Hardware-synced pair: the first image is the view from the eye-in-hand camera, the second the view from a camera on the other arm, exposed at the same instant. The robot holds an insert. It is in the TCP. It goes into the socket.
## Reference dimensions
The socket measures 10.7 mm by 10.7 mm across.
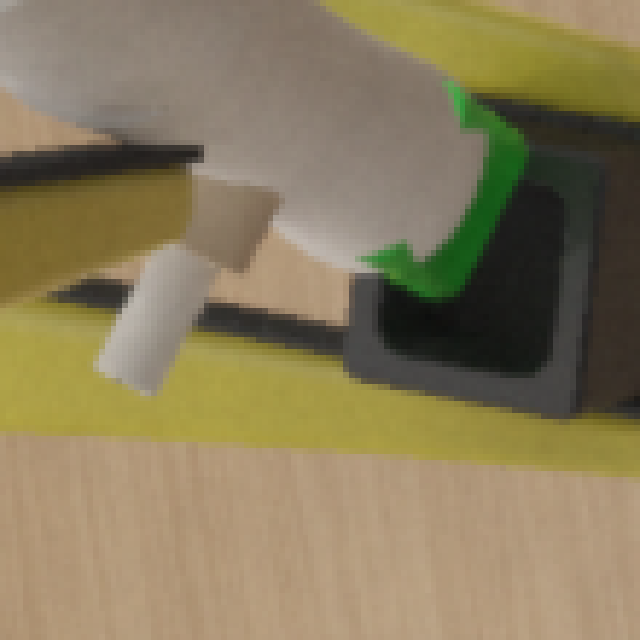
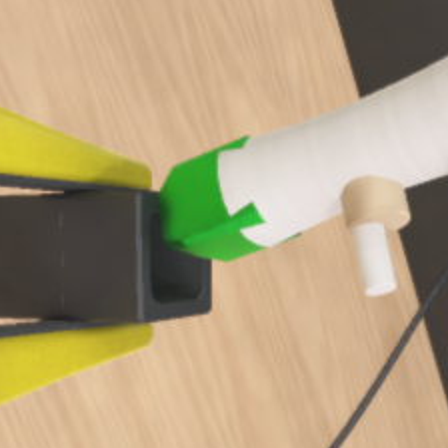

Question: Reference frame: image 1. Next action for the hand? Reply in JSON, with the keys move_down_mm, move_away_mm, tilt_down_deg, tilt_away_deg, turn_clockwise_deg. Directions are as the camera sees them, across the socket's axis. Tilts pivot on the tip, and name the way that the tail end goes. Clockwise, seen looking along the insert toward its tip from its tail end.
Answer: {"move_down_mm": 4.1, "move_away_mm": -0.4, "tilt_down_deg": 16, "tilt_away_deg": 8, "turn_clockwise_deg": -14}
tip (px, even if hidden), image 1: (438, 200)
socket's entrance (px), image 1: (470, 269)
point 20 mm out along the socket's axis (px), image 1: (292, 311)
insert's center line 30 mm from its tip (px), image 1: (207, 55)
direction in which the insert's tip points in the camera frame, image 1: [0.25, 0.31, 0.92]
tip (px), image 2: (178, 223)
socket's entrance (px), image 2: (178, 255)
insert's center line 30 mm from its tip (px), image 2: (416, 130)
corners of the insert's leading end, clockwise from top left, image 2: (156, 188), (191, 204), (199, 257), (164, 244)
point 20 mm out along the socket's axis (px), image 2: (334, 255)
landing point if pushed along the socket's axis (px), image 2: (169, 223)
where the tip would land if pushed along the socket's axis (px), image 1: (448, 199)
